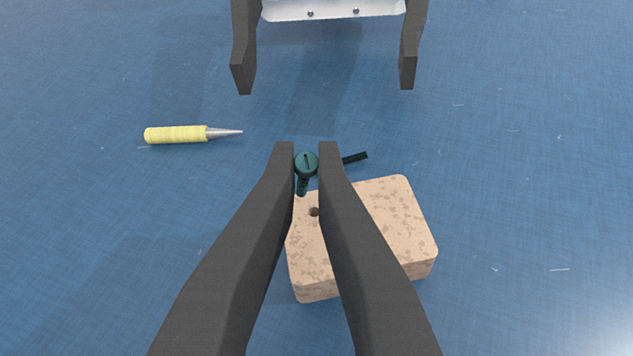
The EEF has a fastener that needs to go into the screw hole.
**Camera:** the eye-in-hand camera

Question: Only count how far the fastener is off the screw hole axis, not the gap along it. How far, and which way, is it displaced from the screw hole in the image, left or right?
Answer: 4.7 mm left
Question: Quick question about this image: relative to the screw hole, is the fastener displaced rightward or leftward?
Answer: It's displaced leftward.
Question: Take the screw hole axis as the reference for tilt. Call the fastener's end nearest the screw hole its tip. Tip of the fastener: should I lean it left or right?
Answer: Right.
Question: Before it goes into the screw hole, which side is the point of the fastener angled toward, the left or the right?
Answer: It's angled toward the left.
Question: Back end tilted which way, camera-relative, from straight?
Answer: Toward the camera.
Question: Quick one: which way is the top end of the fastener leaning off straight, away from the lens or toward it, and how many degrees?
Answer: Toward the lens, 16°
